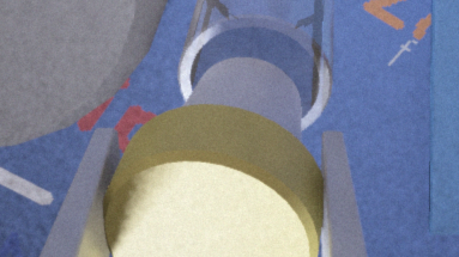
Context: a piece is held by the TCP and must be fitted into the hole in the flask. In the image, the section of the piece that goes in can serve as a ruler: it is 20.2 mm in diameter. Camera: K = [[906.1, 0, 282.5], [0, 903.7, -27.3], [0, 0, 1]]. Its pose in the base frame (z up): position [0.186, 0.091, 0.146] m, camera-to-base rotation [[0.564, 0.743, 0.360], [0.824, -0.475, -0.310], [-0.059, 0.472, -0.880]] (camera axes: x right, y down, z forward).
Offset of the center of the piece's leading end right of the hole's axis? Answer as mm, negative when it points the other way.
0

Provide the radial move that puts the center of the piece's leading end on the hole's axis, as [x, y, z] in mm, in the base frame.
[-0.6, 1.2, 0.0]

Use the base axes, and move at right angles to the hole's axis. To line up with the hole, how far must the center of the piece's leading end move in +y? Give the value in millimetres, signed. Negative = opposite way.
1

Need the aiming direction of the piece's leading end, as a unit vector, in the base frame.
[0.04, 0.08, -1.00]

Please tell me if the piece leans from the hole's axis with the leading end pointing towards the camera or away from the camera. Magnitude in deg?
1° towards

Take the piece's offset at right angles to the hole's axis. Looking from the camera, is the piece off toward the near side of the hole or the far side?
Far side

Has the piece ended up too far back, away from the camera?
Yes
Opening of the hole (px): [254, 81]
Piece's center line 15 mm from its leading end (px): [229, 164]
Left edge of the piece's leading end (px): [197, 90]
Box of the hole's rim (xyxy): [190, 26, 319, 133]
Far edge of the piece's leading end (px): [242, 141]
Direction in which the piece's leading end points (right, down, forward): [0.15, -0.48, 0.87]
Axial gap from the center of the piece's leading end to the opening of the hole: 3 mm
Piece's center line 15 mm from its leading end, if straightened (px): [238, 164]
